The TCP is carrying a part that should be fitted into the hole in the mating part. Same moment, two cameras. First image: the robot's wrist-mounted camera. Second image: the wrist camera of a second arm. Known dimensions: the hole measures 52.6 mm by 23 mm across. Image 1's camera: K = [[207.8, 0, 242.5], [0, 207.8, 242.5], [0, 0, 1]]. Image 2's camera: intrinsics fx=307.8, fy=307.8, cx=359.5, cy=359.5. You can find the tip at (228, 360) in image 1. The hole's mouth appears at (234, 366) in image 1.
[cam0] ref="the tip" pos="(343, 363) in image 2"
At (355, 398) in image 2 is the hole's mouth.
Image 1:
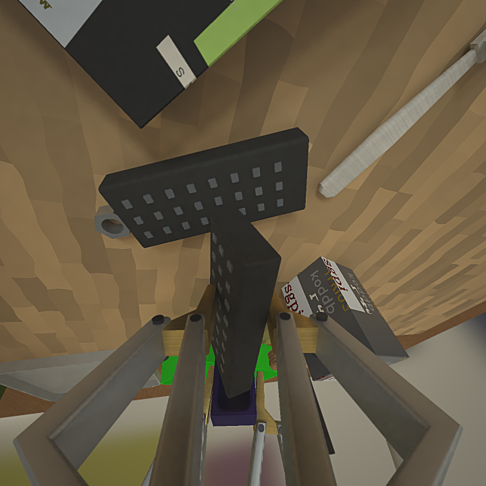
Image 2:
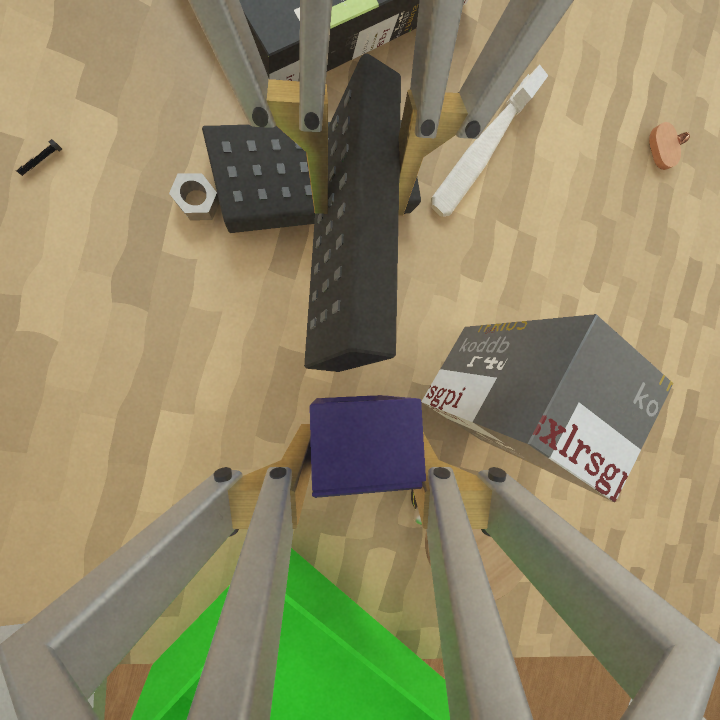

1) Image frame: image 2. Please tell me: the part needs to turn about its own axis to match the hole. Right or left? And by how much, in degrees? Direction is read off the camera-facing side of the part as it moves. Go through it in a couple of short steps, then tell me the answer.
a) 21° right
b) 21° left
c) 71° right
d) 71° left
Across its tip, its midline runs from (324, 361) to (362, 366)
Matched to the hole, that would run from (322, 362) to (364, 365)
So it's rolled about 21° right
So: b

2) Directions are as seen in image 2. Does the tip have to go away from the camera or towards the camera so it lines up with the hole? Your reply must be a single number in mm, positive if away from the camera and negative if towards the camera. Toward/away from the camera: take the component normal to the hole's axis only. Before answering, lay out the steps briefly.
Image 2: tip at (343, 363), hole at (355, 398)
Image 1: tip at (228, 360), hole at (234, 366)
Let g be the gap along the axis, d the offset away from image 2's camera, and s the offset to the right in image 2
s ≈ -3.8 mm
In image 2 it looks 13.0 mm out along the axis: 1.0 g + 0.03 d = 13.0
In image 1 it looks 4.5 mm out along the axis: 0.38 g + 0.91 d - 0.15 s = 4.5
Solving: g = 13.0 mm, d = -1.1 mm
So: 1.1

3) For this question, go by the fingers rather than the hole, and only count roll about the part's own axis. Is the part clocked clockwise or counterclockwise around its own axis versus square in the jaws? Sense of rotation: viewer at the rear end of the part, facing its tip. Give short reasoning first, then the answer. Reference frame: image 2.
Across its tip, its midline runs from (324, 361) to (362, 366)
Square in the fingers, that would run from (322, 362) to (364, 365)
So it's rolled about 21° counterclockwise
So: Counterclockwise

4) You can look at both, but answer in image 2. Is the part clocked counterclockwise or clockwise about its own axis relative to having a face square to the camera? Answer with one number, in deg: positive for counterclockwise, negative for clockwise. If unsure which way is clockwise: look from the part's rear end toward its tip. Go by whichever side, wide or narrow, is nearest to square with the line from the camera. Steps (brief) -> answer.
Across its tip, its midline runs from (324, 361) to (362, 366)
Square to the camera, that would run from (322, 362) to (364, 364)
So it's rolled about 24° counterclockwise
So: 24

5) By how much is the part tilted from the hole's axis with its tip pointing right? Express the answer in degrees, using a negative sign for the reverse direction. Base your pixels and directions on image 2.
-5

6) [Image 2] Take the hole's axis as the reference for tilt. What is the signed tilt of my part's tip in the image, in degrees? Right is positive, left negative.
-5°

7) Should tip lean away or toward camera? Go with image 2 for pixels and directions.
away
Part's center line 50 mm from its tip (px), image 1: (232, 316)
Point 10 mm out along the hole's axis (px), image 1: (233, 361)
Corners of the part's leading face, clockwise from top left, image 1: (210, 337), (228, 331), (250, 388), (228, 398)
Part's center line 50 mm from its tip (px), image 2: (349, 241)
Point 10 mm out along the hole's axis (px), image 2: (354, 371)
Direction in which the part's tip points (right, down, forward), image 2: [-0.04, 0.98, -0.17]
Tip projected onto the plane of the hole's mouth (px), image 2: (345, 398)
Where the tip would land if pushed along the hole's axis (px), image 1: (229, 368)
